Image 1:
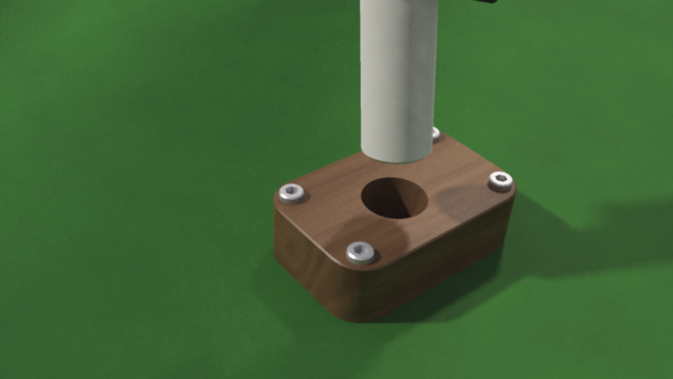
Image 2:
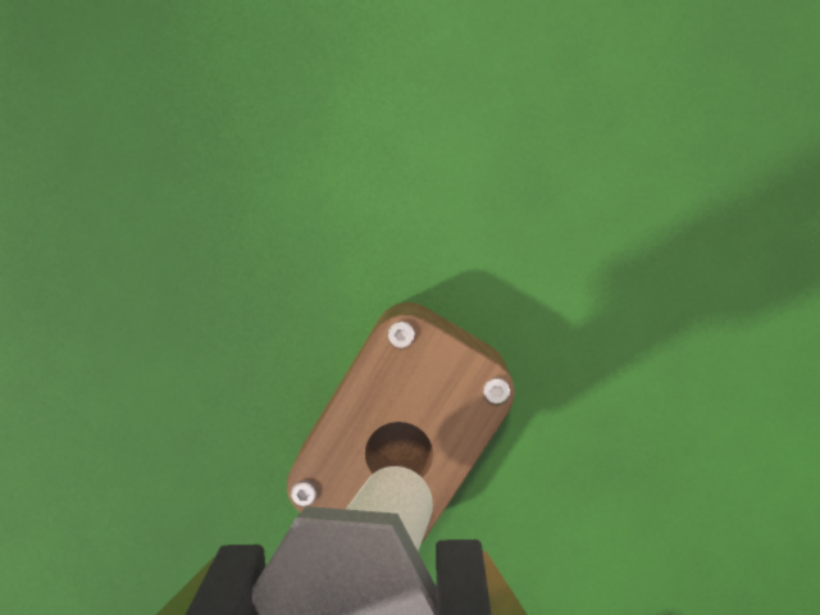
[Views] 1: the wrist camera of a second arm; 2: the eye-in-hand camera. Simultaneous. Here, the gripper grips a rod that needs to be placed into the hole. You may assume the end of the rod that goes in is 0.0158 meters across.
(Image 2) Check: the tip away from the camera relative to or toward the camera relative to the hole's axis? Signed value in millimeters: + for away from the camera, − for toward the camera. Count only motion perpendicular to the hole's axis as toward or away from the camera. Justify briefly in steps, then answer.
Image 2: tip at (396, 501), hole at (399, 454)
Image 1: tip at (396, 150), hole at (394, 197)
Let g be the gap along the axis, d the offset away from image 2's camera, and s the offset to the right in image 2
s ≈ 0.6 mm
In image 2 it looks 9.9 mm out along the axis: 0.38 g + 0.93 d = 9.9
In image 1 it looks 10.4 mm out along the axis: 0.79 g - 0.58 d - 0.19 s = 10.4
Solving: g = 16.2 mm, d = 4.0 mm
Answer: 4.0

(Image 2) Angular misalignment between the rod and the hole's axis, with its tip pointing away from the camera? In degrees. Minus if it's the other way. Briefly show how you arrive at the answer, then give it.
Tip at (396, 501)
30 mm back along its center line: (368, 555)
If it were straight, that would be at (389, 578)
The difference has a component of 19.9 px toward the camera
At about 5.26 px/mm, that's 19.9 / 5.26 = 3.8 mm
Its tail end leans asin(3.8 / 30) = 7° that way, so its tip points away from the camera
Answer: 7

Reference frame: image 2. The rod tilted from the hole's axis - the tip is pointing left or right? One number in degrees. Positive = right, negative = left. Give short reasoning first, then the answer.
Tip at (396, 501)
30 mm back along its center line: (368, 555)
If it were straight, that would be at (389, 578)
The difference has a component of 23.8 px left
At about 5.75 px/mm, that's 23.8 / 5.75 = 4.1 mm
Its tail end leans asin(4.1 / 30) = 8° that way, so its tip points right
Answer: 8

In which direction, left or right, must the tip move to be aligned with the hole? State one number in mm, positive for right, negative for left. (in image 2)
-0.6

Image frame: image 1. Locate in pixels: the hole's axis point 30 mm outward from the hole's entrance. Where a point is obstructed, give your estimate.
(407, 88)

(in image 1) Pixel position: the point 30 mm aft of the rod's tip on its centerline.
(398, 17)

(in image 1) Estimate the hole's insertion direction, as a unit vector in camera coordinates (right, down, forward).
[-0.05, 0.79, 0.61]

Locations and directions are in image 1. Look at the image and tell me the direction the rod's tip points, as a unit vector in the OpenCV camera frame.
[0.02, 0.89, 0.46]

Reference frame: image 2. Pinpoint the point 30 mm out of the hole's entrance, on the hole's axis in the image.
(393, 513)

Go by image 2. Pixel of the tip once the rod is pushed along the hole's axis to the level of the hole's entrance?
(399, 470)

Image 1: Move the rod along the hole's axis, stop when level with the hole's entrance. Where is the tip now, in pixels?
(390, 207)
